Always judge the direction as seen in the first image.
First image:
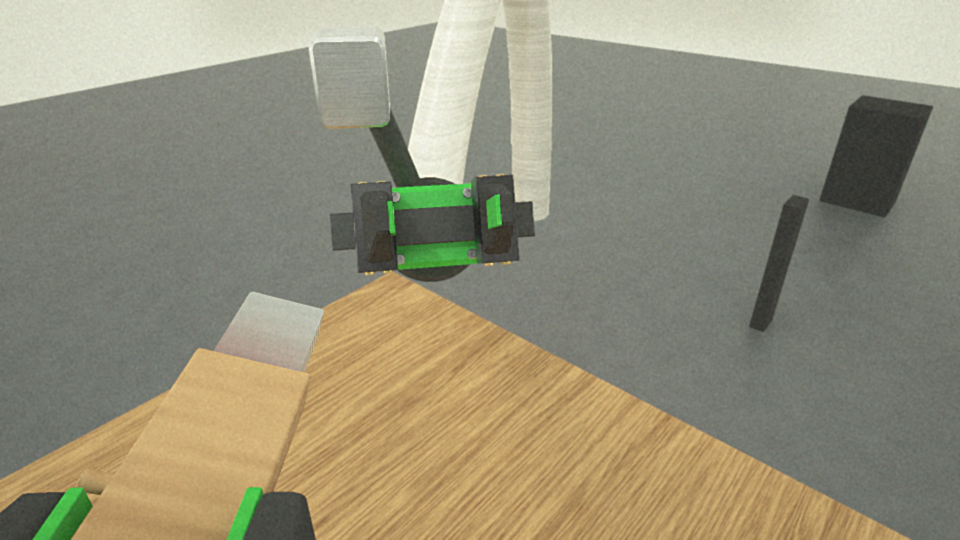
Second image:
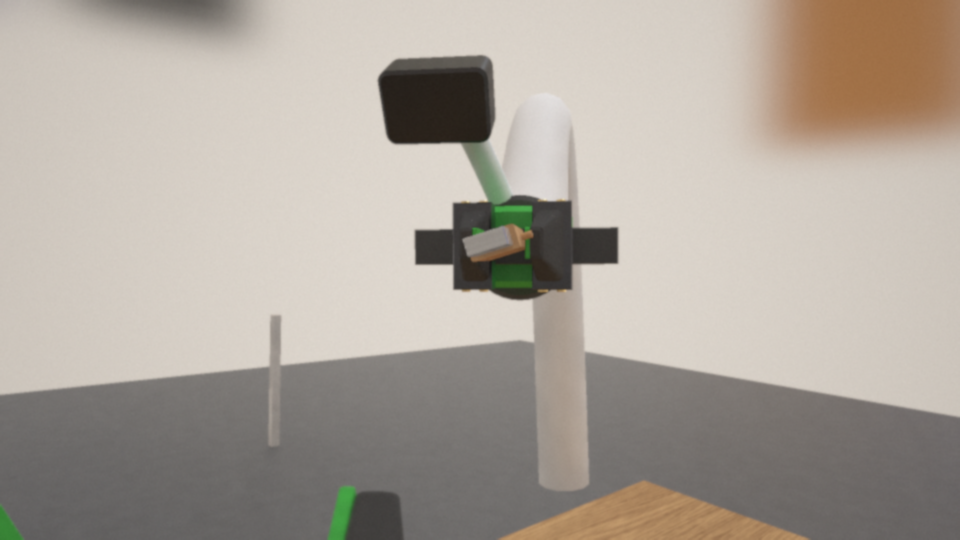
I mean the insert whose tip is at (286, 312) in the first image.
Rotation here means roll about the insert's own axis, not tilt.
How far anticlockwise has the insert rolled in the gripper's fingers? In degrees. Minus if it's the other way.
-17
